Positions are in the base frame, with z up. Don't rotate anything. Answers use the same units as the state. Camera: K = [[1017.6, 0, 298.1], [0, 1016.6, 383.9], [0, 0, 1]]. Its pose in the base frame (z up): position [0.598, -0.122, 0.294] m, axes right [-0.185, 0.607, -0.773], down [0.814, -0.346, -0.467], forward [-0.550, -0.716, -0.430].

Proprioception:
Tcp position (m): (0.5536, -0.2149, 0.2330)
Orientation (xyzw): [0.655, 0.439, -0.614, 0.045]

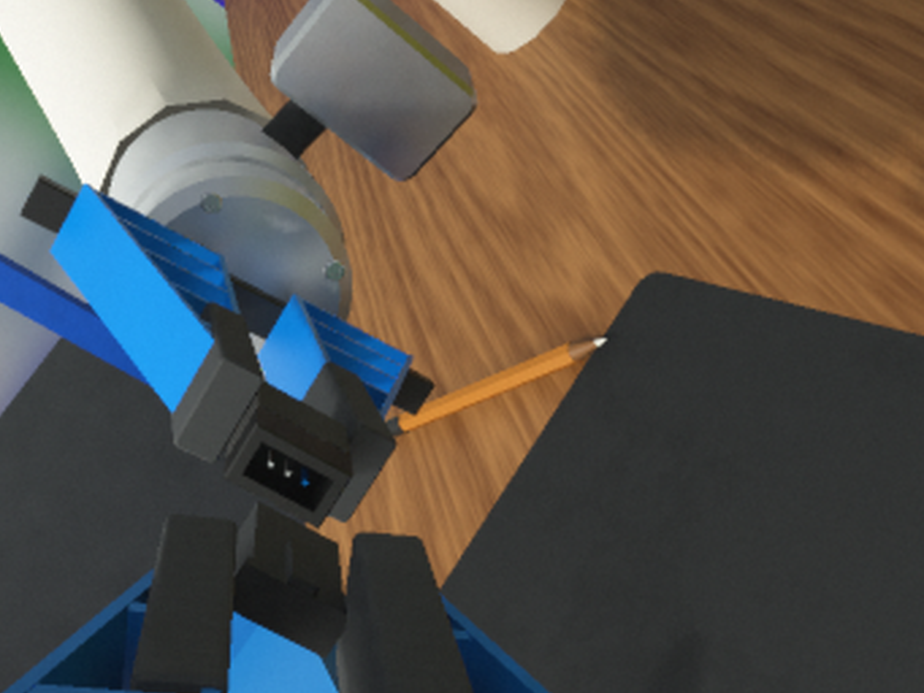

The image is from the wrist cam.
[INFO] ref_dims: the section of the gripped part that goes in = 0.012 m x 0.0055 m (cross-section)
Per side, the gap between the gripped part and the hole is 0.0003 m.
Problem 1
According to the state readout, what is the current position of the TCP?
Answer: (0.5536, -0.2149, 0.2330)
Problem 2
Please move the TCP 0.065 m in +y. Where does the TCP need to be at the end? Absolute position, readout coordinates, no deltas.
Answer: (0.5536, -0.1499, 0.2330)
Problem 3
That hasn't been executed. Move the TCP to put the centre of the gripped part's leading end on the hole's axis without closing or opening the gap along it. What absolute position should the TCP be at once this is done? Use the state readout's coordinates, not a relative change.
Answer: (0.5537, -0.2150, 0.2328)
